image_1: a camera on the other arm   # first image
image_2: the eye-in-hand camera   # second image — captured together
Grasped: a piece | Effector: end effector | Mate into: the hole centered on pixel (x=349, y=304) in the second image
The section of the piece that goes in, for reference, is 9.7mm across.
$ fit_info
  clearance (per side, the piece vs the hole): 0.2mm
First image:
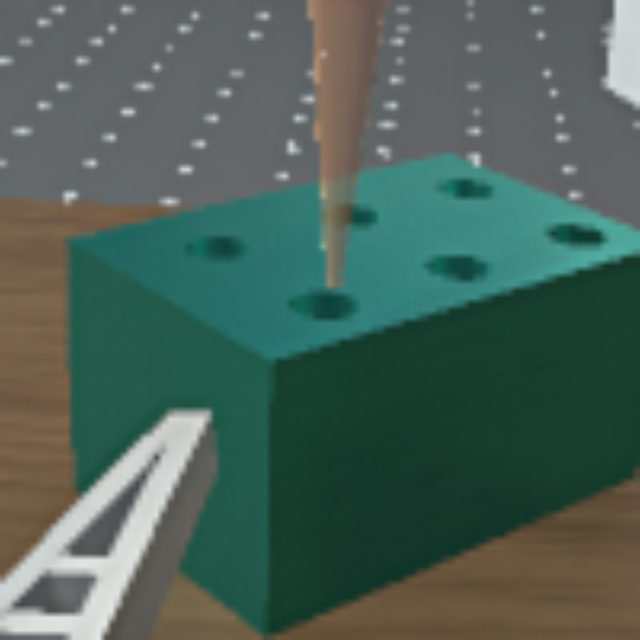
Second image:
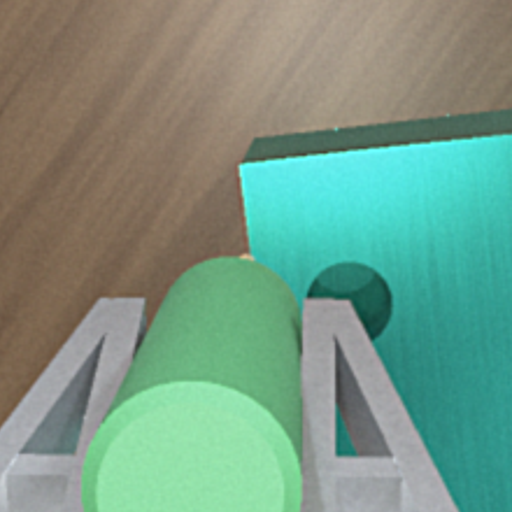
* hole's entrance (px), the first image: [324, 305]
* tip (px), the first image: [334, 285]
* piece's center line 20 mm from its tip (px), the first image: [340, 141]
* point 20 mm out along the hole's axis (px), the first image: [331, 172]
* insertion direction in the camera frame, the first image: [-0.11, 0.89, 0.43]
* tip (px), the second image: [246, 262]
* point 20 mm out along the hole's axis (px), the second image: [352, 336]
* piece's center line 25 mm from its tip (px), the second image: [237, 298]
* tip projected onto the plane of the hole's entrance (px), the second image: [249, 252]
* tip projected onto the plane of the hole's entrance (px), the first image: [331, 343]
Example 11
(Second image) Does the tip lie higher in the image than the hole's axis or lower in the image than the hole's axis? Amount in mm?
6 mm higher
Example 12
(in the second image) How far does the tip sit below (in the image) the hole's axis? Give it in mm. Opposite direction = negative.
-6
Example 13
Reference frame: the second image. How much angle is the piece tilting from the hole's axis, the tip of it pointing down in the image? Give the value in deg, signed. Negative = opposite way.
0.3
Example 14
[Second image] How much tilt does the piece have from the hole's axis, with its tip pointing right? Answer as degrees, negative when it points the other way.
-0.5
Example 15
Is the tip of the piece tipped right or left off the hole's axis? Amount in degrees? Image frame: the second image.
0.5° left
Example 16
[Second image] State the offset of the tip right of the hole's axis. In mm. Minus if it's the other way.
-12
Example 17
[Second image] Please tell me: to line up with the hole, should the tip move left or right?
right
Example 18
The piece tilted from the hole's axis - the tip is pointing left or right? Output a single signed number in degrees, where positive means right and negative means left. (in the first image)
0.5
